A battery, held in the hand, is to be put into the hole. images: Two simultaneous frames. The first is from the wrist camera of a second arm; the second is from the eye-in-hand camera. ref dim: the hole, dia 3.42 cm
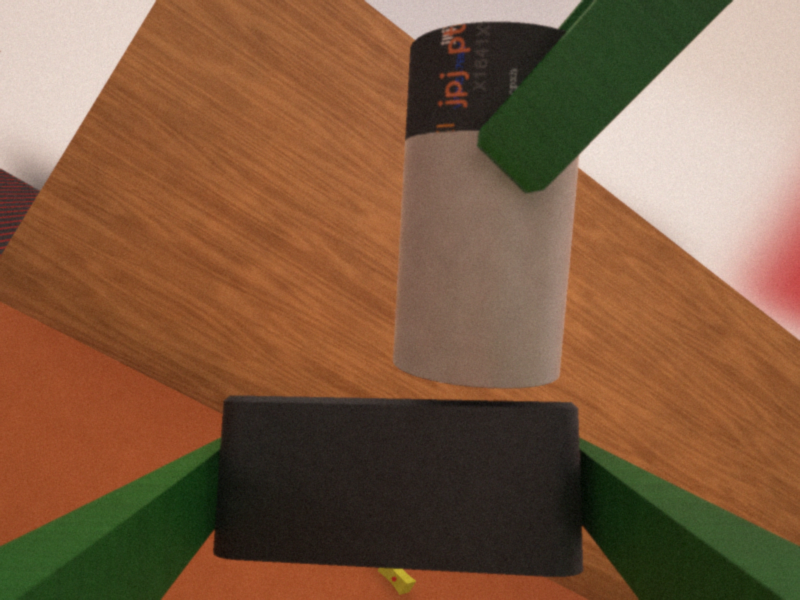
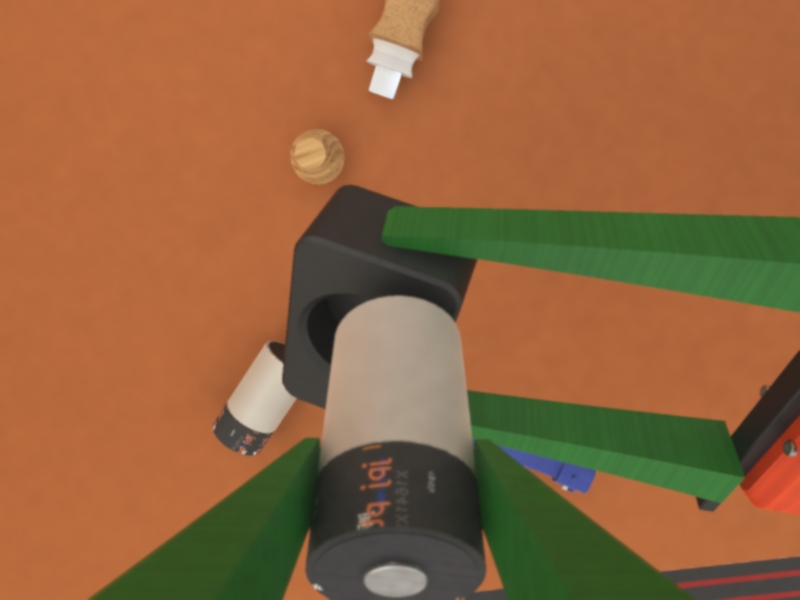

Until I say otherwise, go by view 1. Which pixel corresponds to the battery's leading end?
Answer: [474, 367]

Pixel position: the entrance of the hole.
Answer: [413, 398]

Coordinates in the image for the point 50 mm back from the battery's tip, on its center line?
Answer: [493, 111]

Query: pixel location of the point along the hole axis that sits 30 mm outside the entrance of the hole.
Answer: [415, 266]

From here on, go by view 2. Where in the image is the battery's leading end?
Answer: [397, 343]

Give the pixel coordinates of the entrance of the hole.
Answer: [359, 345]

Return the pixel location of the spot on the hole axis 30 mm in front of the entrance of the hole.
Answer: [318, 426]

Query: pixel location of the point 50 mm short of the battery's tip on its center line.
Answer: [396, 520]

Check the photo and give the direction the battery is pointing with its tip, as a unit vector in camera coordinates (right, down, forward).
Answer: [0.00, -0.63, 0.77]

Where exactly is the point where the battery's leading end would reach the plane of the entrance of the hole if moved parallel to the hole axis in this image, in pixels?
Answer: [404, 327]

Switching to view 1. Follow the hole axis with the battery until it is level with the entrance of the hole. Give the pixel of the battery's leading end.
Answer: [474, 400]

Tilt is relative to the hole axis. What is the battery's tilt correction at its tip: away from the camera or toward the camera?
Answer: The tip needs 16° toward the camera.

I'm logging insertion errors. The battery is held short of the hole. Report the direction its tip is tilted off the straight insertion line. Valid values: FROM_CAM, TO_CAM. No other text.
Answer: FROM_CAM

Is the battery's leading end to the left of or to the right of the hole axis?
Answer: Right

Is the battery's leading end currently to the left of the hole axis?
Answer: No

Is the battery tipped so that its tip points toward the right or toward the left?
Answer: Its tip points toward the left.

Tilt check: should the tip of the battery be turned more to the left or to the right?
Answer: right

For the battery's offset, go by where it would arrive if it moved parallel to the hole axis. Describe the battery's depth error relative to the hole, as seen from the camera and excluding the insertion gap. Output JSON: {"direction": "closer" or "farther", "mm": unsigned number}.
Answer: {"direction": "closer", "mm": 12}

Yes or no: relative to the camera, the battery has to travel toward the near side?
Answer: No
